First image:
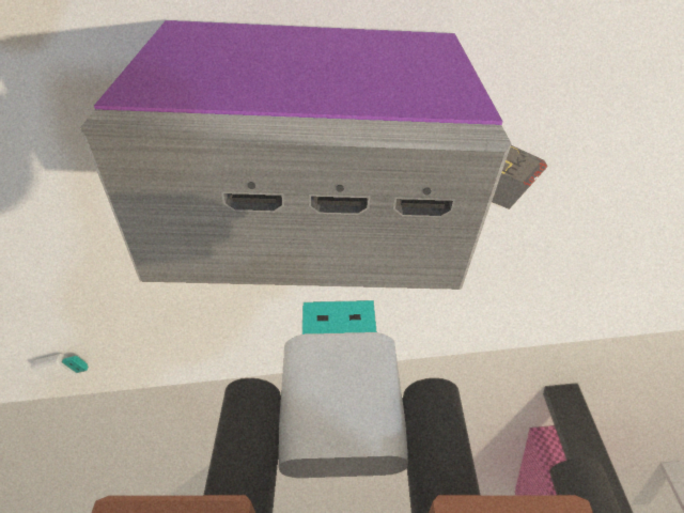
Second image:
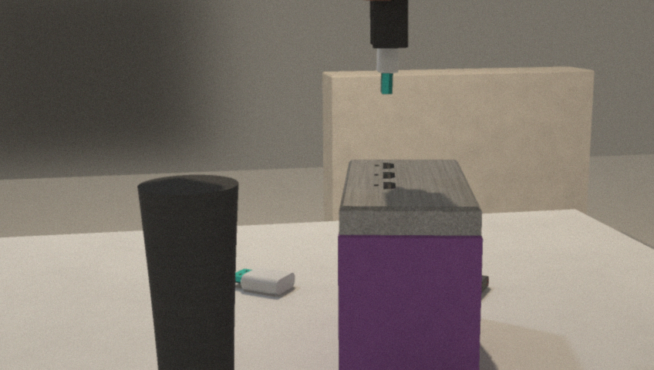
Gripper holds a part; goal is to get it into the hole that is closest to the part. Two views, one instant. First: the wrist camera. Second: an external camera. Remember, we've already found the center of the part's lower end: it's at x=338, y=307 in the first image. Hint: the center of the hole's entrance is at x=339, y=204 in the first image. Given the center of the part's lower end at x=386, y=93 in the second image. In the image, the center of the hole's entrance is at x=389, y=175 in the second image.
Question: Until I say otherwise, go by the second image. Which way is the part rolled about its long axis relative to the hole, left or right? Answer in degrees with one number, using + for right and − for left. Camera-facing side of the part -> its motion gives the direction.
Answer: 3
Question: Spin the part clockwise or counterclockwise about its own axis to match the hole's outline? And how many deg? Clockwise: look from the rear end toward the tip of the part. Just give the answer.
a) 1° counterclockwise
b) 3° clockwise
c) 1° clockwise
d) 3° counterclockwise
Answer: b
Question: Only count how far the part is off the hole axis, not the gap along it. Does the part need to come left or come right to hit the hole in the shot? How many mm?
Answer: Right, 1 mm
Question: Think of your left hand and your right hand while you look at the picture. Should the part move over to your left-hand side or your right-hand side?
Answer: It should move over to the right-hand side.
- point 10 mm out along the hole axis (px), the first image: x=339, y=230
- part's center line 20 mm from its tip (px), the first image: x=341, y=400
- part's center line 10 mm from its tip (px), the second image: x=387, y=69
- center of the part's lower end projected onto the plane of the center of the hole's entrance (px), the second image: x=386, y=175
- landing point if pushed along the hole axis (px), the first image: x=338, y=201
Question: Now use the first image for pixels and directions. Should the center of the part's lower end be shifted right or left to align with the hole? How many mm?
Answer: 0 mm
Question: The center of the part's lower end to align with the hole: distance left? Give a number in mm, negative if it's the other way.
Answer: 0
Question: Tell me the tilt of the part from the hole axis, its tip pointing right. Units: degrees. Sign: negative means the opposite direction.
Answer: -1
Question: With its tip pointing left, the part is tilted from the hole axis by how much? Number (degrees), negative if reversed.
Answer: 1
